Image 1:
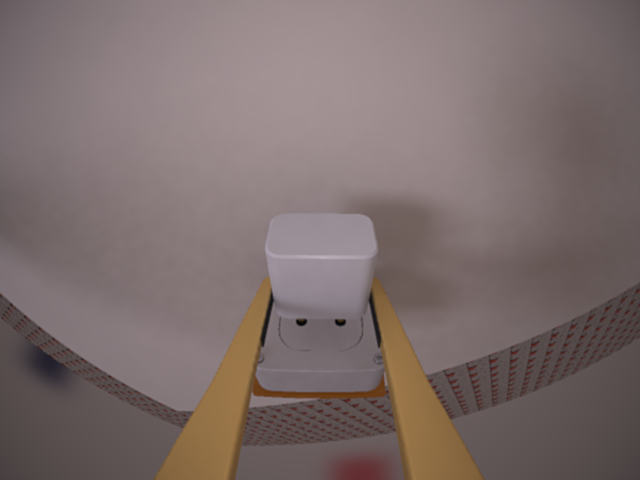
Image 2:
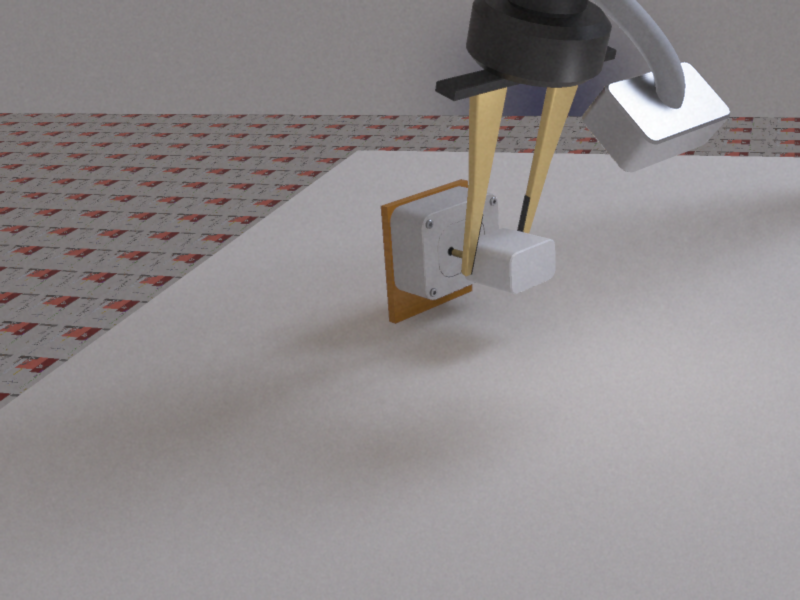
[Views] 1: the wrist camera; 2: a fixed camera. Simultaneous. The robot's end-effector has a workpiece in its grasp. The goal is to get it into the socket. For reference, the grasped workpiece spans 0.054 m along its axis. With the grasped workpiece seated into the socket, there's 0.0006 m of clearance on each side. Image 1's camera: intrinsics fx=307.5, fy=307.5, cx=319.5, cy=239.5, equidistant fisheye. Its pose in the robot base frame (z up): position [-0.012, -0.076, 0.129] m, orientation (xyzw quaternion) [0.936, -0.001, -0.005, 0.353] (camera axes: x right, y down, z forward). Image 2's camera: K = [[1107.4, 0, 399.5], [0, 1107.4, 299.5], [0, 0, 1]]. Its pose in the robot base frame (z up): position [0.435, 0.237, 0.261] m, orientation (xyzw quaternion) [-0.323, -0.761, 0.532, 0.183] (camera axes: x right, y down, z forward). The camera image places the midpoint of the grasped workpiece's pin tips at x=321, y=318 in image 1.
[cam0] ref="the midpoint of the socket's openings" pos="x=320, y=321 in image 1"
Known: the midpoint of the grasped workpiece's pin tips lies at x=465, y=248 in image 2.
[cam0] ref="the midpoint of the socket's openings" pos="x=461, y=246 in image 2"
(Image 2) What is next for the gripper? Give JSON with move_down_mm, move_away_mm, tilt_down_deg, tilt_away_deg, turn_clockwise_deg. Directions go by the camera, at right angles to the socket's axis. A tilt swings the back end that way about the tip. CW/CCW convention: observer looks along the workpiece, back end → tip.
{"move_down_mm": -0.2, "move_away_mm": 0.0, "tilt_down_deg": 0, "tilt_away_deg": 0, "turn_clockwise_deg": 0}
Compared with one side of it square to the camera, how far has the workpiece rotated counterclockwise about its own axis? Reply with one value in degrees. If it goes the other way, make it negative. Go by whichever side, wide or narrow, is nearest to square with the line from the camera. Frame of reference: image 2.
26
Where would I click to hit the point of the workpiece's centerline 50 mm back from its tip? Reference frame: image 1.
x=321, y=240
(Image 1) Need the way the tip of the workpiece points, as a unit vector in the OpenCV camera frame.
[0.00, 0.75, 0.66]
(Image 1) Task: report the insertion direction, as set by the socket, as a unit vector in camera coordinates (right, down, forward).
[0.01, 0.75, 0.66]
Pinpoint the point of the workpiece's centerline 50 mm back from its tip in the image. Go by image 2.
x=528, y=265
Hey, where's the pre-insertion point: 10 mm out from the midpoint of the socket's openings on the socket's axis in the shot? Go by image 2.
x=474, y=250
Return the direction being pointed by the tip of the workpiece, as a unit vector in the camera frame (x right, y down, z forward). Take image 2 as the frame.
[-0.68, -0.23, 0.70]
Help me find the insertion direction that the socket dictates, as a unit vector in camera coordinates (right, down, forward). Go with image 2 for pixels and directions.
[-0.69, -0.22, 0.69]
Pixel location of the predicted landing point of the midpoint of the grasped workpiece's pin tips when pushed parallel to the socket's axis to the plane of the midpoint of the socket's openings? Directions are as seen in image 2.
x=461, y=247
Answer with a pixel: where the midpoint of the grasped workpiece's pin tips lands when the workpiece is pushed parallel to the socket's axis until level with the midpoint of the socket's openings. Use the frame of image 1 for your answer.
x=321, y=321
